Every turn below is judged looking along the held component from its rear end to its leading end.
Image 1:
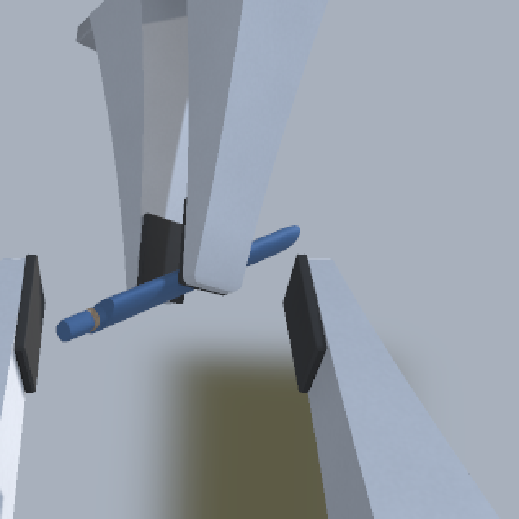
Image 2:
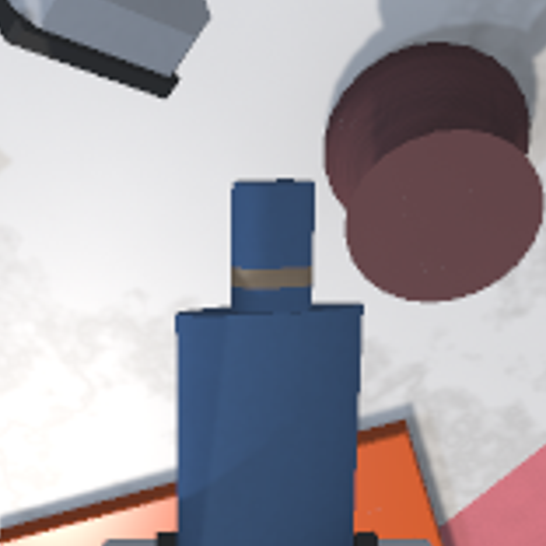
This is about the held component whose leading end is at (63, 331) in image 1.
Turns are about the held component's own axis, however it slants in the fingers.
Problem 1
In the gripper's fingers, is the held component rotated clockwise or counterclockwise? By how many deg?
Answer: 20° clockwise
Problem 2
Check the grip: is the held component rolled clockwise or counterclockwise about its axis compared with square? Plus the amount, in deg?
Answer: 20° clockwise
